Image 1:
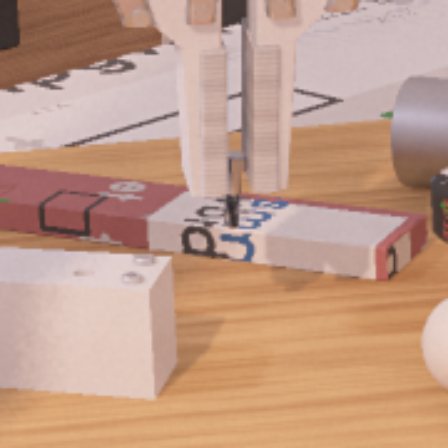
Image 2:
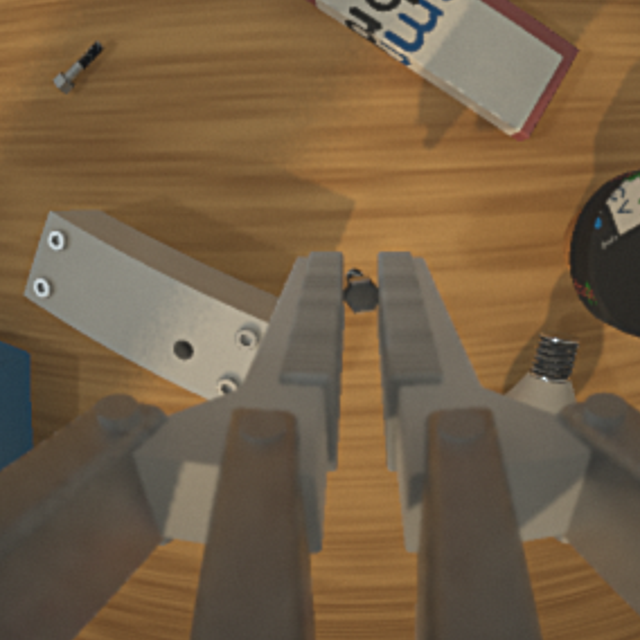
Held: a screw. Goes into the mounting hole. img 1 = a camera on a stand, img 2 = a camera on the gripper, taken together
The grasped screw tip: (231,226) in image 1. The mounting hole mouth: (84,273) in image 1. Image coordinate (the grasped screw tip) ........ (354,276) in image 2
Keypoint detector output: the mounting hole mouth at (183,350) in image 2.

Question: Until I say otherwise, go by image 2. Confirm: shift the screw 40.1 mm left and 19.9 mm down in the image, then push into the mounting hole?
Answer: Not yet. Tilt the screw's rear end 5° left and 3° up in the image, pivoting on its tip. Then make that move, and push it straight in.
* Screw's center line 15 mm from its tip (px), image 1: (234,170)
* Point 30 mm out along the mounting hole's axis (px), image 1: (76,155)
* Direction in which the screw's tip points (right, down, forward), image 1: [-0.01, 0.98, 0.20]
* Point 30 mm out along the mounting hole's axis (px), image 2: (132,392)
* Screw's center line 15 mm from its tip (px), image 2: (360,292)
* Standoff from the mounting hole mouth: 2.4 mm
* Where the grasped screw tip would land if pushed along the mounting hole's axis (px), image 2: (354,275)
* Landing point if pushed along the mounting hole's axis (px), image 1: (231,235)
